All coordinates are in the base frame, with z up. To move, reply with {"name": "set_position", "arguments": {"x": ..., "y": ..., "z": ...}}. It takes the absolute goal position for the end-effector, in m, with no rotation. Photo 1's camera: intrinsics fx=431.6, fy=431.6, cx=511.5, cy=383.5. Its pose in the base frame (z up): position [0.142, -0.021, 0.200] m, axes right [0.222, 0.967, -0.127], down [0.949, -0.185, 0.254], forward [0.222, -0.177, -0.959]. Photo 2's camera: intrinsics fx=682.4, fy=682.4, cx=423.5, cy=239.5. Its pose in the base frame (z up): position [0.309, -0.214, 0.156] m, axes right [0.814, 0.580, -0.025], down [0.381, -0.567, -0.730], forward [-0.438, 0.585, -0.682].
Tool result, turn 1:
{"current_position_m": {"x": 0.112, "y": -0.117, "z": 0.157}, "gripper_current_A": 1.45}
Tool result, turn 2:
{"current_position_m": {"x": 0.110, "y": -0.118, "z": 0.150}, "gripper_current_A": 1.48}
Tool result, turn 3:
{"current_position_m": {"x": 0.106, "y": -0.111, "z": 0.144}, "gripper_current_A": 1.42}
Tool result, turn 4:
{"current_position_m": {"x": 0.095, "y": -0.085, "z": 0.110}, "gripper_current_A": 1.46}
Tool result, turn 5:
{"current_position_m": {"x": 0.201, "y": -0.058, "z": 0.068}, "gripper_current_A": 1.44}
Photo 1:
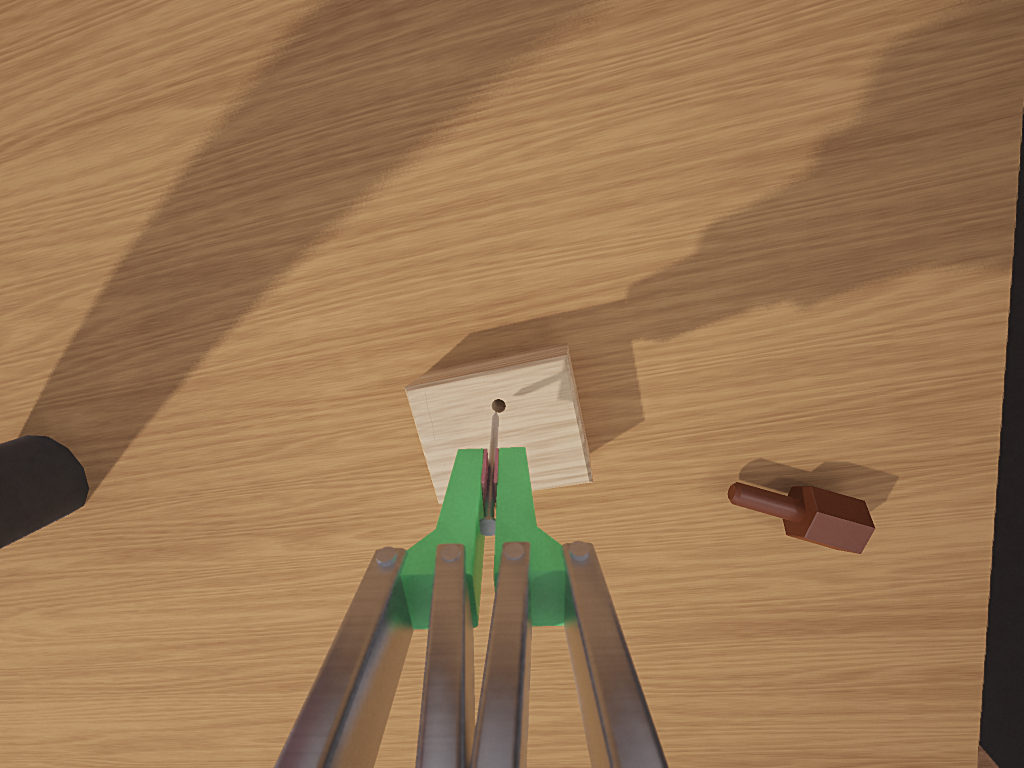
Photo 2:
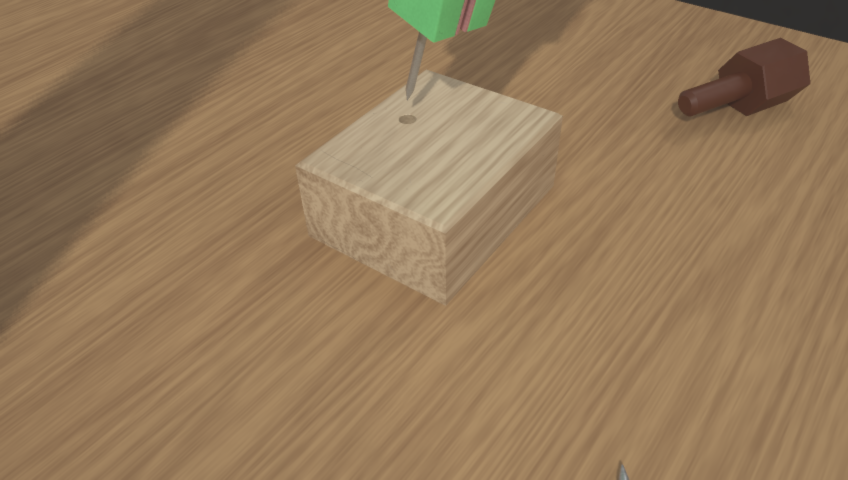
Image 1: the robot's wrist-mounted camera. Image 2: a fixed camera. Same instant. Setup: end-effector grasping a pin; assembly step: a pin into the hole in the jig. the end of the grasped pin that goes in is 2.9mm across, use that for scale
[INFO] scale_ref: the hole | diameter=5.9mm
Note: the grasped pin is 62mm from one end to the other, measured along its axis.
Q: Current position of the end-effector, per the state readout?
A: {"x": 0.201, "y": -0.058, "z": 0.068}
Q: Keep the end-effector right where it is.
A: {"name": "set_position", "arguments": {"x": 0.201, "y": -0.058, "z": 0.068}}
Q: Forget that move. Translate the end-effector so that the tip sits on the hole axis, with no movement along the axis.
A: {"name": "set_position", "arguments": {"x": 0.201, "y": -0.058, "z": 0.068}}
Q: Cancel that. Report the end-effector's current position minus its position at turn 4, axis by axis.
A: {"x": 0.106, "y": 0.027, "z": -0.042}
